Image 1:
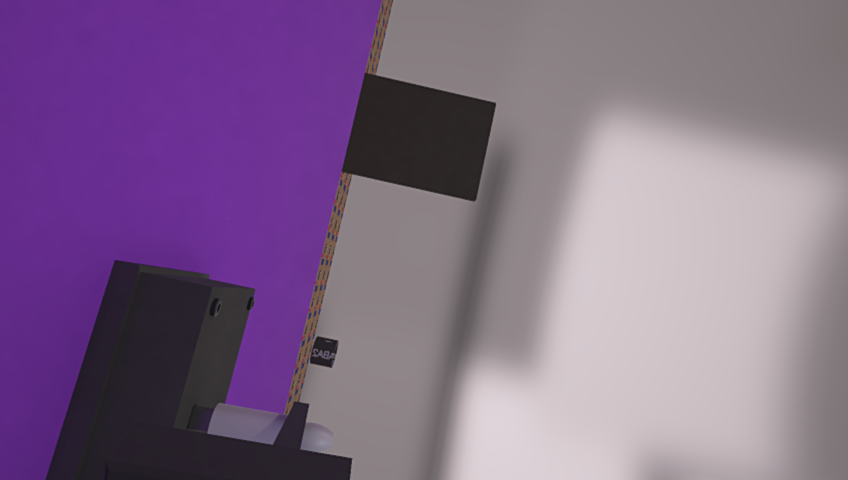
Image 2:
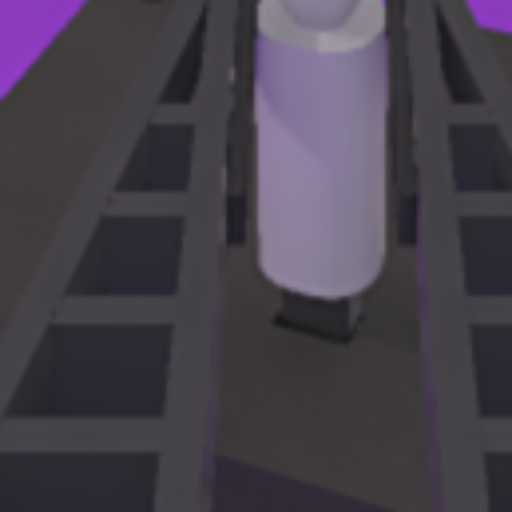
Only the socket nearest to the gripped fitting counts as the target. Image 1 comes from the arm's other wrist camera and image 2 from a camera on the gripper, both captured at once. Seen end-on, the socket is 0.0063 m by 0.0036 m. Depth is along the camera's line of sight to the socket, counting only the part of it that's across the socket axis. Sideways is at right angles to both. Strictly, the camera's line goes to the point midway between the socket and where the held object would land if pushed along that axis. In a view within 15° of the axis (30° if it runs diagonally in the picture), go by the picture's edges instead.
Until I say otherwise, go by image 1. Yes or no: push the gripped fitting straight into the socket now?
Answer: Yes. It's lined up and straight, so guide it straight in.
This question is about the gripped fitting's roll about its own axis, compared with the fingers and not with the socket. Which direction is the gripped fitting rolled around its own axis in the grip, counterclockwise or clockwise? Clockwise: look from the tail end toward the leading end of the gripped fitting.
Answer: Clockwise
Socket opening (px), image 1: [191, 416]
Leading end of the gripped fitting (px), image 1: [192, 416]
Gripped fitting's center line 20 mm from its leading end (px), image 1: [263, 428]
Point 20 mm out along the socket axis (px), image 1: [262, 428]
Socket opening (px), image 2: [318, 318]
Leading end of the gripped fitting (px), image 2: [321, 316]
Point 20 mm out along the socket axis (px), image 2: [318, 106]
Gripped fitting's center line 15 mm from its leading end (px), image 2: [321, 159]
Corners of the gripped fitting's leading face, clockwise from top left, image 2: [295, 294], [361, 312], [348, 338], [281, 319]
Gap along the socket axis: 0.02 cm
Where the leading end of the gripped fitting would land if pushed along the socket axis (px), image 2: [321, 317]
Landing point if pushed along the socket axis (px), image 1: [191, 416]
